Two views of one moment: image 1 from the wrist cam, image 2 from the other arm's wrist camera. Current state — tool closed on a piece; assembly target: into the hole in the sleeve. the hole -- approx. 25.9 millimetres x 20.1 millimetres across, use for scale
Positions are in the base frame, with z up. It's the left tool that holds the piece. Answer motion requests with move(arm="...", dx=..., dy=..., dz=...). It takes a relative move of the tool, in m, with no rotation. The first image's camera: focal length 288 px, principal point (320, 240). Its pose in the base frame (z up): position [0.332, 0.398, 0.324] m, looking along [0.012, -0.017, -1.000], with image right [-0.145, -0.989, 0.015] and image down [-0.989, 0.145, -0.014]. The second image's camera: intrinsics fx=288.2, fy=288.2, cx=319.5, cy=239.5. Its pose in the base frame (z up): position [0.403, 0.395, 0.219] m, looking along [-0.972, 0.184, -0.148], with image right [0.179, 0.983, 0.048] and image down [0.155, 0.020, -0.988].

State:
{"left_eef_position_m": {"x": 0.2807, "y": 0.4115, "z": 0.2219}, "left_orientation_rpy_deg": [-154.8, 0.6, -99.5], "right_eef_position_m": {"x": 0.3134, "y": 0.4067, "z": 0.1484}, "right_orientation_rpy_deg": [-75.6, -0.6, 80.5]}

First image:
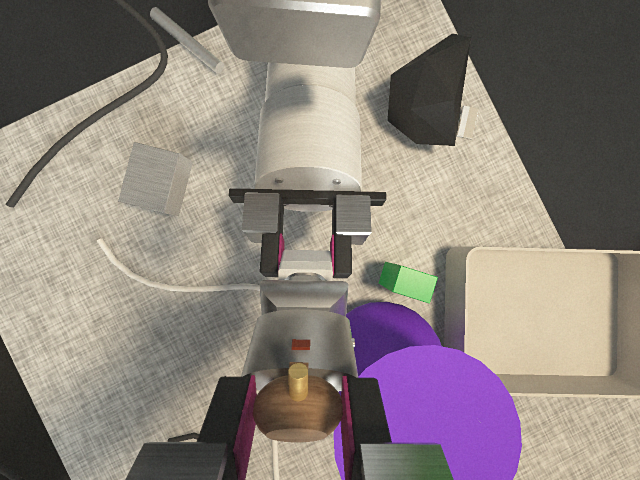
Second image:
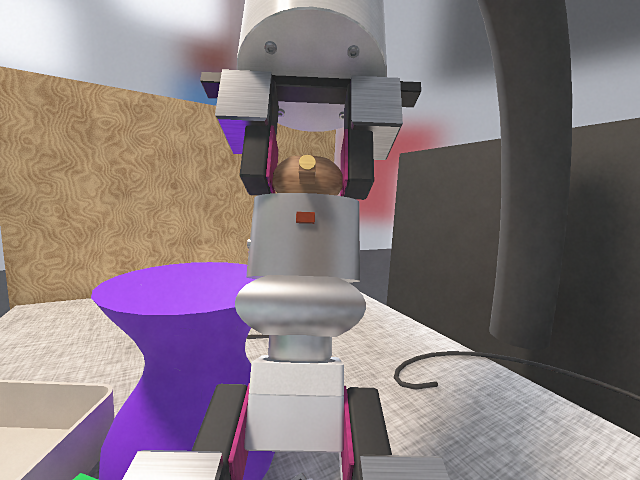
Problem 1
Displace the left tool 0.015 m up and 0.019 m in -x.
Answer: move(arm="left", dx=-0.0190, dy=0.0000, dz=0.0150)
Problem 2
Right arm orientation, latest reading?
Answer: [-75.6, -0.6, 80.5]
